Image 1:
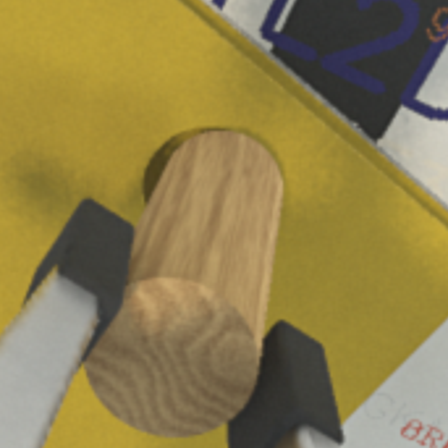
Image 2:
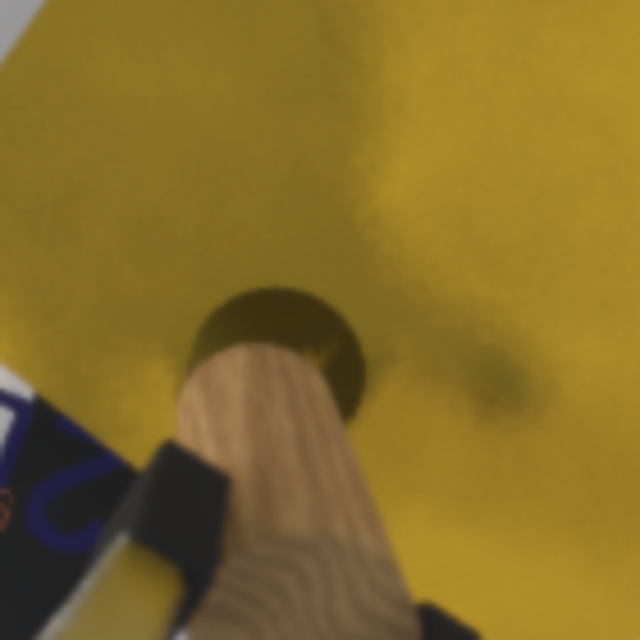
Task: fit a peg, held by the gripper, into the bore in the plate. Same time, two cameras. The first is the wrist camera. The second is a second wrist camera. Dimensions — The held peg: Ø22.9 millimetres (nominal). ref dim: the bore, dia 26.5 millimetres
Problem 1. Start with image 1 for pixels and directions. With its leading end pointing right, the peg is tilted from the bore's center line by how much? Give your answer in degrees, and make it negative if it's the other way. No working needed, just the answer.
6

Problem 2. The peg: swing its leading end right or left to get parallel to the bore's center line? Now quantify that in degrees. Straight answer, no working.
6° left

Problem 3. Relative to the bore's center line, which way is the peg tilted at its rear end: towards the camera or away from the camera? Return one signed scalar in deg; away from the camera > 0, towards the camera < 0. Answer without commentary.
0

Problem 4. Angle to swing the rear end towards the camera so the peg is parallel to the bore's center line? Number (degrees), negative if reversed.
0

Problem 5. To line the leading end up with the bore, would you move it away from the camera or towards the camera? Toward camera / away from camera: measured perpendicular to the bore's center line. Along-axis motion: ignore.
Away
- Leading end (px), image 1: [222, 190]
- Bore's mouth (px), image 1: [208, 192]
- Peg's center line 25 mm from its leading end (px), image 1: [208, 233]
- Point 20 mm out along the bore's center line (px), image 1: [208, 224]
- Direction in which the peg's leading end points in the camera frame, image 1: [0.10, -0.41, 0.91]
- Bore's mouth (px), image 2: [276, 376]
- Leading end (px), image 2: [256, 423]
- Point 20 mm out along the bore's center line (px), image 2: [272, 414]
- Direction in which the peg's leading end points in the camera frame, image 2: [-0.11, -0.40, 0.91]
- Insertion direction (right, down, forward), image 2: [-0.01, -0.41, 0.91]
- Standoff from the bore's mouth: 11 mm
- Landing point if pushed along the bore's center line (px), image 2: [259, 401]
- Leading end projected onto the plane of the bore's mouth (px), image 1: [221, 173]

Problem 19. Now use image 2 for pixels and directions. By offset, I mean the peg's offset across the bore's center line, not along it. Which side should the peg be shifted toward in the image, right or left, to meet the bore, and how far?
Right, 2 mm
